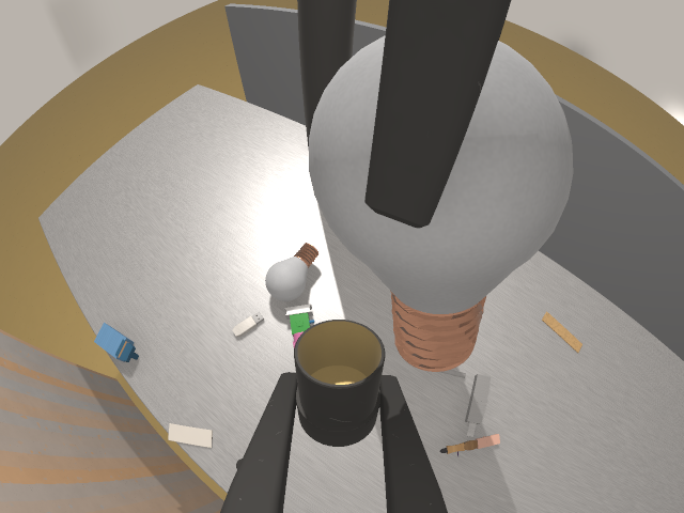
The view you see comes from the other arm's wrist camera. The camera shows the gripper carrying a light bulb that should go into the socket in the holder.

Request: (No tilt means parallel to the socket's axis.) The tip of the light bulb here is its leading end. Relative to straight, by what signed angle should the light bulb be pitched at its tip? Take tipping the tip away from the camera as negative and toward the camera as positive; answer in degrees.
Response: +6°
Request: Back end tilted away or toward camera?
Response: toward
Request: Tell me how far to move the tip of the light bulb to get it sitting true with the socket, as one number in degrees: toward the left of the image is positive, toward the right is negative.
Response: 9°
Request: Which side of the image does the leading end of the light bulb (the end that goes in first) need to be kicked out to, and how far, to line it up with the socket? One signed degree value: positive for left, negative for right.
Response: 9°
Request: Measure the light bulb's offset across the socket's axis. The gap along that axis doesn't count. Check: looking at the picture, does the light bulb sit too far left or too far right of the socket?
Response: Too far right
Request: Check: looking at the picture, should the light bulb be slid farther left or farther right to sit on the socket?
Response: Farther left
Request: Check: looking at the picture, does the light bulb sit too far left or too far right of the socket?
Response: Too far right
